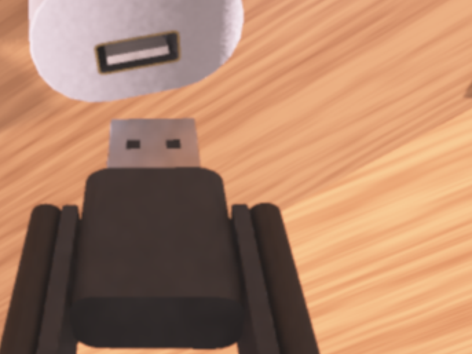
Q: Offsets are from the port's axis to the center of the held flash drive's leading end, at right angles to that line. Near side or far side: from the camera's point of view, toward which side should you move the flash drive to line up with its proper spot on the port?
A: Near side
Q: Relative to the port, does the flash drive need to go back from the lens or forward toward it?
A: Forward toward the lens, 6.6 mm.
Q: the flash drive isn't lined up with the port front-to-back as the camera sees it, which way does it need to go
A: forward, toward the camera
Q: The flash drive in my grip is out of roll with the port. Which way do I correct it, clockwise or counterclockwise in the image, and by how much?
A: Counterclockwise, by 4°.
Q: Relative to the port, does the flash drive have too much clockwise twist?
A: Yes.
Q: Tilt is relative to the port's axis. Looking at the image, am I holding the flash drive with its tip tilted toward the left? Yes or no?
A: No
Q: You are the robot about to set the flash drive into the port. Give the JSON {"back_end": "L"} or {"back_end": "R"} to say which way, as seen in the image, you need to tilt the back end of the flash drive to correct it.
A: {"back_end": "R"}
